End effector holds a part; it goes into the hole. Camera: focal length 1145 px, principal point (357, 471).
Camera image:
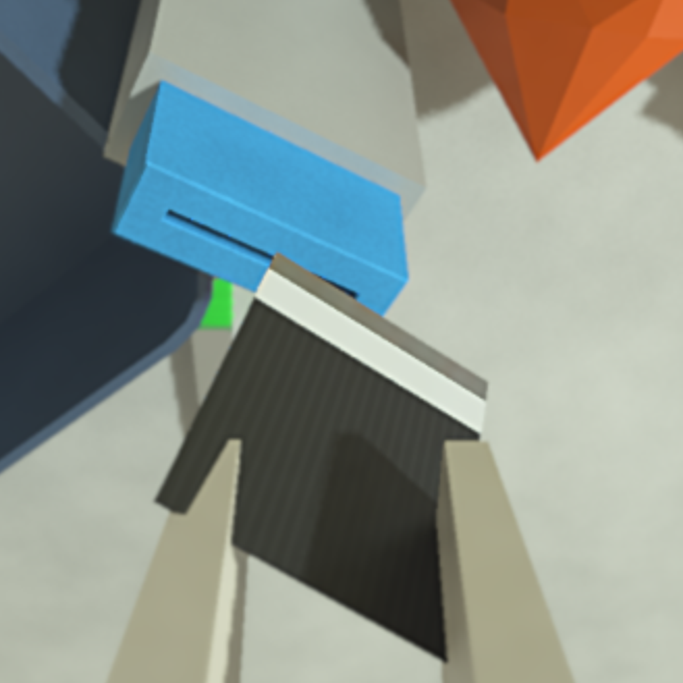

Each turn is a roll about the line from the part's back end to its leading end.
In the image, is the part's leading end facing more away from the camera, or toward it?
away
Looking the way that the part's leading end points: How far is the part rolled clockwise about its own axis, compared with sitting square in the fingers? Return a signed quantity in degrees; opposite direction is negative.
30
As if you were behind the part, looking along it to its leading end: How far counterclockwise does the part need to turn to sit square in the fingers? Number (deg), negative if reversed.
30
